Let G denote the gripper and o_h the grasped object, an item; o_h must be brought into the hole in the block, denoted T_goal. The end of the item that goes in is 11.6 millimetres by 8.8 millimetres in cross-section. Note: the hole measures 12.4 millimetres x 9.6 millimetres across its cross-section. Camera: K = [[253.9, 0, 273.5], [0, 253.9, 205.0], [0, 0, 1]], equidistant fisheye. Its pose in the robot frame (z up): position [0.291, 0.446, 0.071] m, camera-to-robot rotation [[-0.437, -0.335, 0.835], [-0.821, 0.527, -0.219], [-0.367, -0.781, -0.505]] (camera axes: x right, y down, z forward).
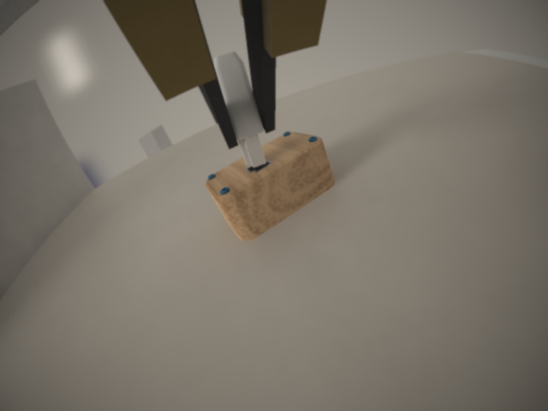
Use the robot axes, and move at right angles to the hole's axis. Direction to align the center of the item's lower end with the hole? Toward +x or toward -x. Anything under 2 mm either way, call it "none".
none
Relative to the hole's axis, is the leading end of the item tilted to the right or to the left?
left
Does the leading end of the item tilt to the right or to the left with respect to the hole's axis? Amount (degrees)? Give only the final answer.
7° left
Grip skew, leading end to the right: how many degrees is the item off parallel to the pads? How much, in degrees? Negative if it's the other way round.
-4
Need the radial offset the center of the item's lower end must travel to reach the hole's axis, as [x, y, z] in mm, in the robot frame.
[-0.9, 0.0, 0.0]
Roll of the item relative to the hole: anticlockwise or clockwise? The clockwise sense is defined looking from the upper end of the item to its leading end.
clockwise
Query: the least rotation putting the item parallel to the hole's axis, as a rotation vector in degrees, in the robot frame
[-8, -1, 0]
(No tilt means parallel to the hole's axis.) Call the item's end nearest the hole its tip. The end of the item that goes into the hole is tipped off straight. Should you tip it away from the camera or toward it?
away
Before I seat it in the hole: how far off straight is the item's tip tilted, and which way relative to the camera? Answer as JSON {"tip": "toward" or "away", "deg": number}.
{"tip": "toward", "deg": 3}
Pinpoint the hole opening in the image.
[259, 164]
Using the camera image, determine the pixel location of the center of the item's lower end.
[257, 162]
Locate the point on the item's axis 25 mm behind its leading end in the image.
[242, 114]
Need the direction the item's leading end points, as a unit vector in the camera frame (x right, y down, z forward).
[0.26, 0.85, 0.45]
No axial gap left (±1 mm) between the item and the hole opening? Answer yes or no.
yes
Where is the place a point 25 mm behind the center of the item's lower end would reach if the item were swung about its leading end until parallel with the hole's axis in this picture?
[236, 117]
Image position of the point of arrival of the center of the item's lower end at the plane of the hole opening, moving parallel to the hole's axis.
[258, 164]
